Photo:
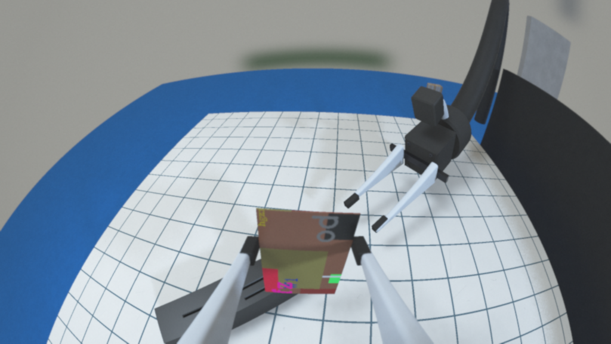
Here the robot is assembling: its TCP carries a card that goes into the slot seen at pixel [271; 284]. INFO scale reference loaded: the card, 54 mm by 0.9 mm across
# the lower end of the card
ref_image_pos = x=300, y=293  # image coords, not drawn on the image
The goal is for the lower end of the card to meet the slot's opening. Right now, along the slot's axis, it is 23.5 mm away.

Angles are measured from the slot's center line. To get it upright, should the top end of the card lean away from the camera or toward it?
toward
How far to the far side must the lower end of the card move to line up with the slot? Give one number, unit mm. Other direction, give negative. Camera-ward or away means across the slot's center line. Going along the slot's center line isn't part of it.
25.2
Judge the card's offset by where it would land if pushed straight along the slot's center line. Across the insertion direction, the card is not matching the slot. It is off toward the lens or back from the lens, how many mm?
Toward the lens, 25.2 mm.
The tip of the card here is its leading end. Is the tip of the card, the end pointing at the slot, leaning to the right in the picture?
No
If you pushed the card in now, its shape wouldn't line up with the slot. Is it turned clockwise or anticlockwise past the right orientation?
It's turned clockwise past it.
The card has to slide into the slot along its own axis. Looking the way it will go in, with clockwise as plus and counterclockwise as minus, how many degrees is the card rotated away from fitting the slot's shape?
+34°
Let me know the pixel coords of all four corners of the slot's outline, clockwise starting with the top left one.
x=244, y=297, x=295, y=269, x=297, y=271, x=245, y=299
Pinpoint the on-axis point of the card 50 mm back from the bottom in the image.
x=304, y=255
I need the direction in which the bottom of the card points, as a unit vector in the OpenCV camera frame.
[-0.07, 0.86, 0.51]
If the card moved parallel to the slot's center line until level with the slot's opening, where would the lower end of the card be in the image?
x=301, y=302
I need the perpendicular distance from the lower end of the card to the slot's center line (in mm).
32.6 mm
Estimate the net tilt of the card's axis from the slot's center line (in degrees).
11 degrees
